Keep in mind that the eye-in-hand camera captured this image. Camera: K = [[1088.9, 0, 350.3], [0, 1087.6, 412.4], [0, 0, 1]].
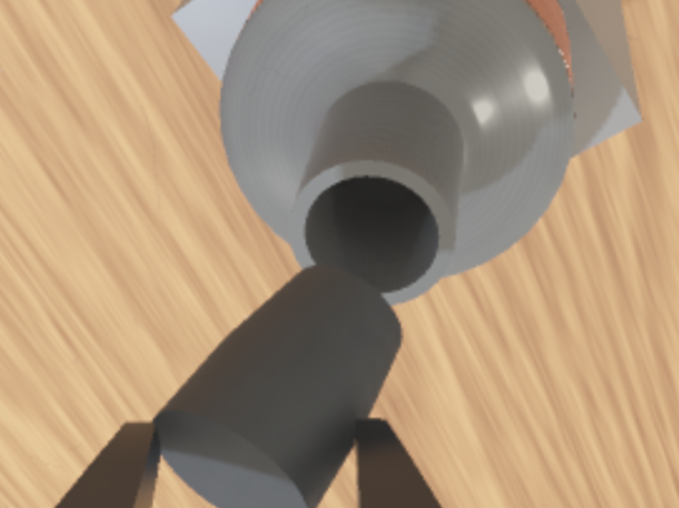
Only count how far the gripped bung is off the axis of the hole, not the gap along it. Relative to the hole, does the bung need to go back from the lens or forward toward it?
Back from the lens, 8.1 mm.
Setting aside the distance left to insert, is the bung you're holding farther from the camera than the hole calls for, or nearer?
Nearer
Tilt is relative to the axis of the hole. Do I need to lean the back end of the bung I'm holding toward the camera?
Yes.
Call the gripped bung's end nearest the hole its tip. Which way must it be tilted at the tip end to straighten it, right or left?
left
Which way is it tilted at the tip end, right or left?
right
